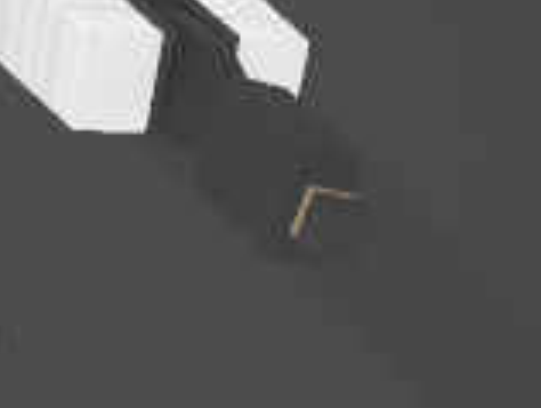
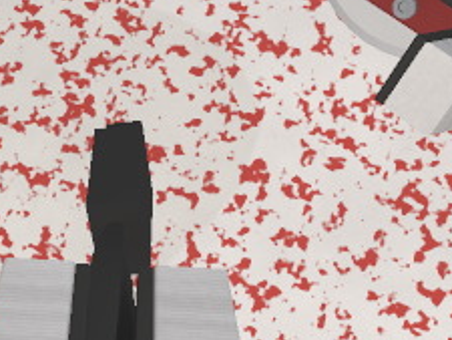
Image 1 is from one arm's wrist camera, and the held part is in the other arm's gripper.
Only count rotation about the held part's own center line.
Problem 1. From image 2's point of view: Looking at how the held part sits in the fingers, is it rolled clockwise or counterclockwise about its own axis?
Counterclockwise
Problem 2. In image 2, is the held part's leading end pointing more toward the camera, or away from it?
Away
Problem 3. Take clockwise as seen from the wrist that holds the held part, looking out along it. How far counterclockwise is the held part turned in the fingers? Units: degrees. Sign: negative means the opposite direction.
10.8
